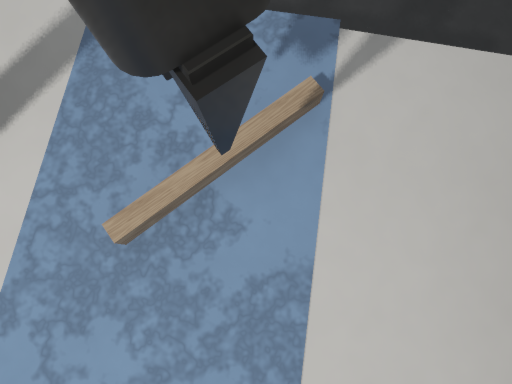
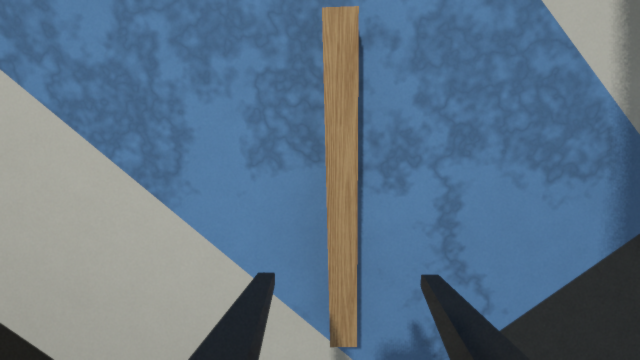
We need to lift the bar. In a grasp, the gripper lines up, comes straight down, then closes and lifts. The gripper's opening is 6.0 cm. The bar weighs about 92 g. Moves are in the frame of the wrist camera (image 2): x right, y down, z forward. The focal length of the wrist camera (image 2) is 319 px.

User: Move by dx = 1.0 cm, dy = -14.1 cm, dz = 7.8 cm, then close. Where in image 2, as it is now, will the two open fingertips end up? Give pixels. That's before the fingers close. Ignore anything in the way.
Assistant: (306, 26) and (397, 26)

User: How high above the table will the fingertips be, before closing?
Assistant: 1.2 cm

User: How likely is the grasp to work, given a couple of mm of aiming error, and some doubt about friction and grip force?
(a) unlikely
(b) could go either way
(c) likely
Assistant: c

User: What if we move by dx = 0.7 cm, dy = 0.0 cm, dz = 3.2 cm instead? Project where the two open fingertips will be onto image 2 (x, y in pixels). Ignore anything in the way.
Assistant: (296, 258) and (414, 259)

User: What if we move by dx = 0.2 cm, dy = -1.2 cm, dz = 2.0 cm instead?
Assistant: (285, 238) and (411, 239)

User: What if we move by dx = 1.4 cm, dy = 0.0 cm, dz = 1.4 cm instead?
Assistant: (310, 267) and (442, 269)

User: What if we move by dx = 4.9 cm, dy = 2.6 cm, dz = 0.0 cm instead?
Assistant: (392, 340) and (539, 342)

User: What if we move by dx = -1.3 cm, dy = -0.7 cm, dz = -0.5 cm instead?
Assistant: (241, 262) and (392, 264)

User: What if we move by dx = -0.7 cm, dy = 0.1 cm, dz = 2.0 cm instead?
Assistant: (266, 267) and (393, 268)

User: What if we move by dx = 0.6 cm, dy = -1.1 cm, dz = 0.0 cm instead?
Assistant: (289, 250) and (435, 252)
